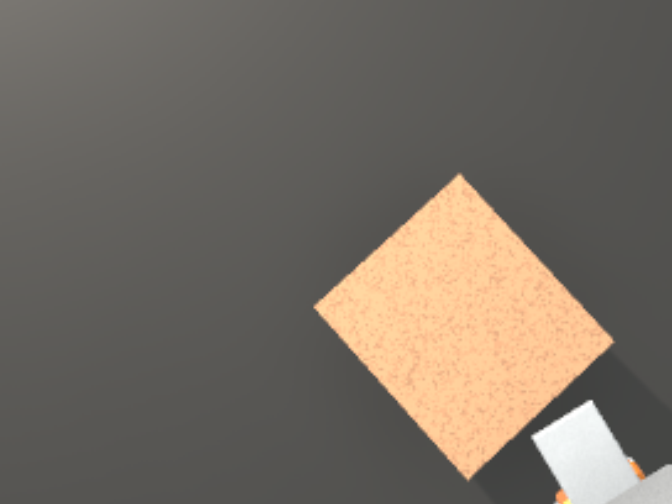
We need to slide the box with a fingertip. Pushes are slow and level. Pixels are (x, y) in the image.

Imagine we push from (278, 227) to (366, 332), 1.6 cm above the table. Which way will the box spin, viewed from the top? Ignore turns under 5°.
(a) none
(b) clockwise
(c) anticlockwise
c
